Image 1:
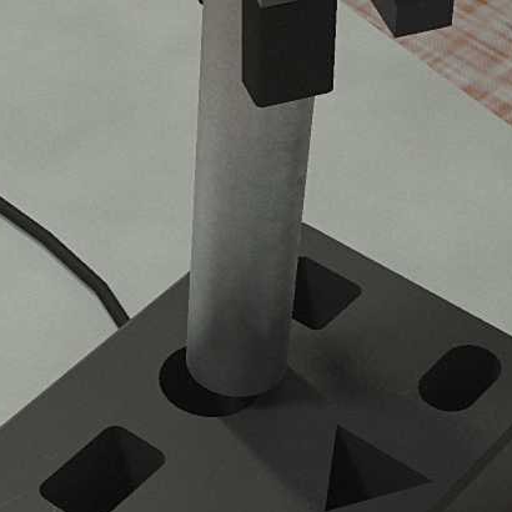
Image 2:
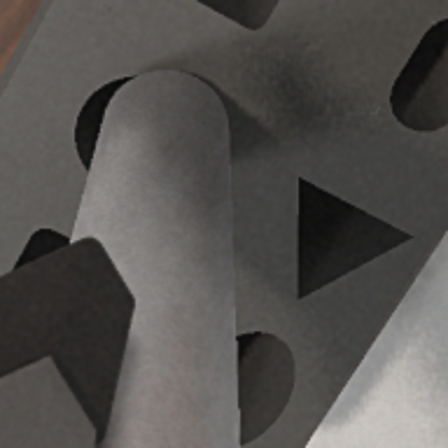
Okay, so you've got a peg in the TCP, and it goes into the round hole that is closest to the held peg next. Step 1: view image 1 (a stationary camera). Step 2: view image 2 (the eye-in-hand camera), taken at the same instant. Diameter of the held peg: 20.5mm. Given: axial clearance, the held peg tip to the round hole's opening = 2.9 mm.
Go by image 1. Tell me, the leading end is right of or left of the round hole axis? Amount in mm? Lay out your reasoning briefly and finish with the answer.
Leading end at (236, 363), round hole at (210, 379)
Gap along the axis ≈ 2.9 mm
Pushed straight in, it lands at (235, 373)
Its miss has a component of 24.4 px right
Scale that way ≈ 4.92 px/mm
Offset = 24.4 / 4.92 = 5.0 mm
Answer: right, 5.0 mm

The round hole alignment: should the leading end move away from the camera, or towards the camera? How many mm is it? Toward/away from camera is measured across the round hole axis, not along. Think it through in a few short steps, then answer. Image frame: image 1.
Image 1: leading end at (236, 363), round hole at (210, 379)
Image 2: leading end at (166, 127), round hole at (138, 136)
Let g be the gap along the axis, d the offset away from image 1's camera, and s the offset to the right in image 1
s ≈ 5.0 mm
In image 1 it looks 3.5 mm out along the axis: 0.69 g + 0.72 d - 0.01 s = 3.5
In image 2 it looks -2.2 mm out along the axis: 0.35 g - 0.9 d - 0.27 s = -2.2
Solving: g = 3.0 mm, d = 2.1 mm
Answer: towards, 2.1 mm

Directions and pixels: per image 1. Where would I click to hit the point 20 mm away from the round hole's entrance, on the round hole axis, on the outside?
(215, 308)

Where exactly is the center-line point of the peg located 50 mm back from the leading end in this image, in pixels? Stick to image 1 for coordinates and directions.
(250, 173)

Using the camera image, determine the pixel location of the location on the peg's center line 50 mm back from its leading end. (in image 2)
(150, 269)

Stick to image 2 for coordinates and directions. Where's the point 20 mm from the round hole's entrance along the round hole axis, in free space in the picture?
(130, 183)

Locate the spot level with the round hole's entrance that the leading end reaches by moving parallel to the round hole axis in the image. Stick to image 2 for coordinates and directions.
(167, 121)

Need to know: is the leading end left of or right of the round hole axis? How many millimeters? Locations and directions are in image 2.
right, 4.3 mm

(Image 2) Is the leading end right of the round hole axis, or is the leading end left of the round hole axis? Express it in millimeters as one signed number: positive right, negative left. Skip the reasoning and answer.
4.3
